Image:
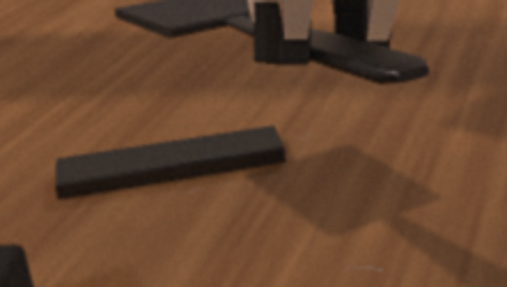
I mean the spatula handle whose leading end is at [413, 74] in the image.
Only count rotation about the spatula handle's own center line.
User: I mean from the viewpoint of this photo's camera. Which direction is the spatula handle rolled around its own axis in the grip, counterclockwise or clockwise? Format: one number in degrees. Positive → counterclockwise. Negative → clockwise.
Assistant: +12
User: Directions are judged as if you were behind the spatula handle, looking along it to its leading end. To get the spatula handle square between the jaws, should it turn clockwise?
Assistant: no
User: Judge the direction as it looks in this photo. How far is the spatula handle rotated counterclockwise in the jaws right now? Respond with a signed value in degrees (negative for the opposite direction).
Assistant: +12
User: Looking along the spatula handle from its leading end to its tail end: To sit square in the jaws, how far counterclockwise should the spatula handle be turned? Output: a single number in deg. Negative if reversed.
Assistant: -12
